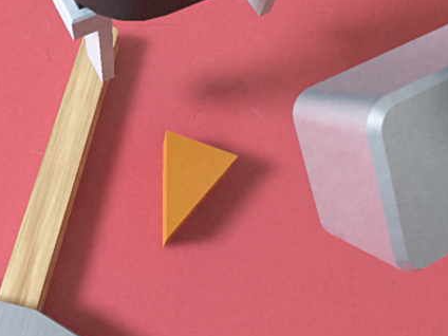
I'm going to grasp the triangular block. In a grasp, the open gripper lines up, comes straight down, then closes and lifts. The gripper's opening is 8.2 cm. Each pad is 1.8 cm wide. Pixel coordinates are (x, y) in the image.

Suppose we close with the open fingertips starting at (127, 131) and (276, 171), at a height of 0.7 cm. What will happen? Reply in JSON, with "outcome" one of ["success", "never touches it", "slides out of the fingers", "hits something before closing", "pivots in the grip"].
{"outcome": "success"}
